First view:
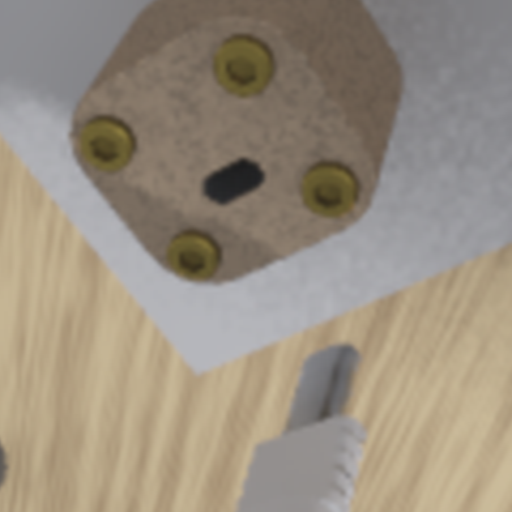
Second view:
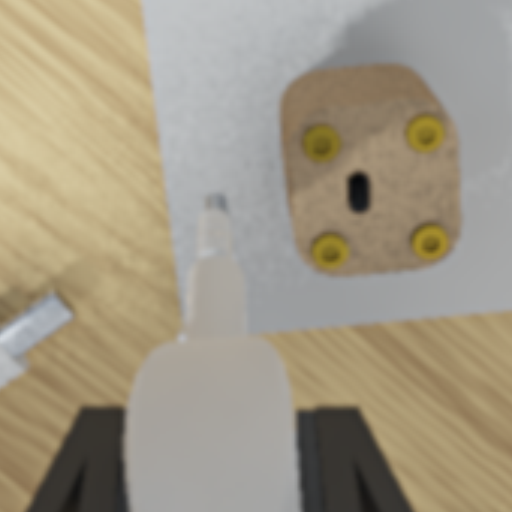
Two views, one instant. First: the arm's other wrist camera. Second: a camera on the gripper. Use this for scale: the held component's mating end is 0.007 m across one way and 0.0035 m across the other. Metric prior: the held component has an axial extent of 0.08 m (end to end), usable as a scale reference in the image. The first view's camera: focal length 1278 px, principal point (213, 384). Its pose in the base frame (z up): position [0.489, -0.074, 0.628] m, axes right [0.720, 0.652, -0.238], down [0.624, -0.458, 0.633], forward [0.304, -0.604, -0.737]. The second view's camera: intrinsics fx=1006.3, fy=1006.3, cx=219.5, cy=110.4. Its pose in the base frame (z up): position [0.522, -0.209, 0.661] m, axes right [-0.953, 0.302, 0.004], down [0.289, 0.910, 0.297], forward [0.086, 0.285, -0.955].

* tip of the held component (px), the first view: (332, 359)
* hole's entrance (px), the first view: (232, 181)
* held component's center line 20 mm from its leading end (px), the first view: (298, 482)
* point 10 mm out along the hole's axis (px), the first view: (210, 232)
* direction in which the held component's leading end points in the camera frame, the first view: [0.24, -0.63, 0.74]
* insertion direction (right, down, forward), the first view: [0.24, -0.63, 0.74]
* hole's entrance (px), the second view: (359, 192)
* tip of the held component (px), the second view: (216, 212)
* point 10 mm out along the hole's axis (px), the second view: (368, 217)
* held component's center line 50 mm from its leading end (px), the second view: (217, 396)
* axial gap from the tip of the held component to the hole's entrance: 4 mm
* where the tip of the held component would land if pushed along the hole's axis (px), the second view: (216, 201)
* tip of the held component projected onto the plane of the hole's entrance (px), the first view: (338, 336)
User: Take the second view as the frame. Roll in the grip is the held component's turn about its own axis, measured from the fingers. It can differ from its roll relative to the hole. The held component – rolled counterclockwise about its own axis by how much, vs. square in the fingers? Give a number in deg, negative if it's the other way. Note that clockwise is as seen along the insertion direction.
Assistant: 5
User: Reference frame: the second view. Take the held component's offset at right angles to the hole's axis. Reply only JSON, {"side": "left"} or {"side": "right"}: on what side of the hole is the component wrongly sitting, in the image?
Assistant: {"side": "left"}
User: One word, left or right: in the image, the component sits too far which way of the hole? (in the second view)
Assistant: left
